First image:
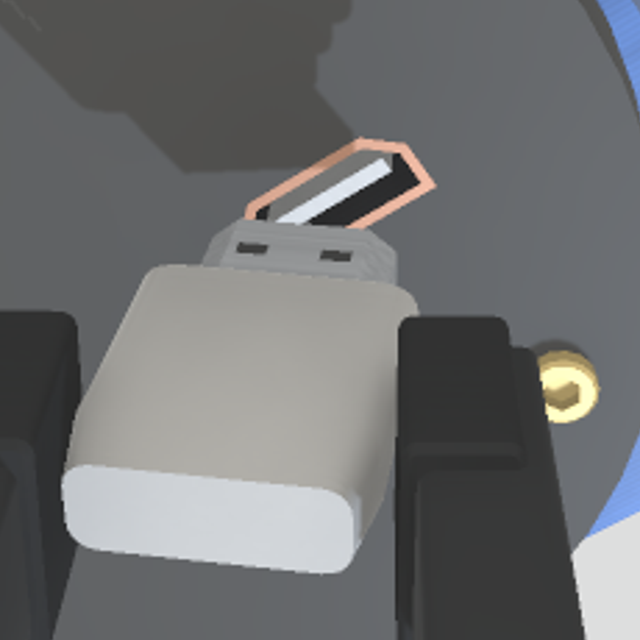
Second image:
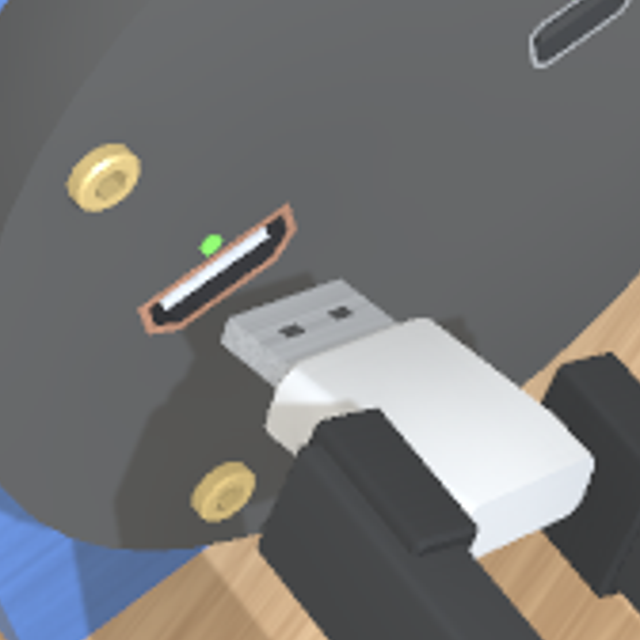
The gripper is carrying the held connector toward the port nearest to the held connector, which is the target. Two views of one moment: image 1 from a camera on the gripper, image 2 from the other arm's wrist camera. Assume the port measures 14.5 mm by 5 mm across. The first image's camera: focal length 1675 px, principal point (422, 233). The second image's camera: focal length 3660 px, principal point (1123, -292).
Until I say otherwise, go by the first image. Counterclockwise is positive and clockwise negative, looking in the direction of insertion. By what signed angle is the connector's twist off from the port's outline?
-35°
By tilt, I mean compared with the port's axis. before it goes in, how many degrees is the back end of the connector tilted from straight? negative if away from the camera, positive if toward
-5°
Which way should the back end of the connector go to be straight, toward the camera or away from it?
Toward the camera, by 5°.
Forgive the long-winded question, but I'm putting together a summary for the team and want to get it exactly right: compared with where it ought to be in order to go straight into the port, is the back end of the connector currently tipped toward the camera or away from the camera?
Away
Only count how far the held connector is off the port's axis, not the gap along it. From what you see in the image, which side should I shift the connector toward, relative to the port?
The right
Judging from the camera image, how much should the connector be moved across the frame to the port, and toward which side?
1.1 mm toward the right
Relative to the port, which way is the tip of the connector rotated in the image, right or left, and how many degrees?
Right, 5 degrees
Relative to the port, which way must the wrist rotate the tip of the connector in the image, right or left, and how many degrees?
Left, 5 degrees
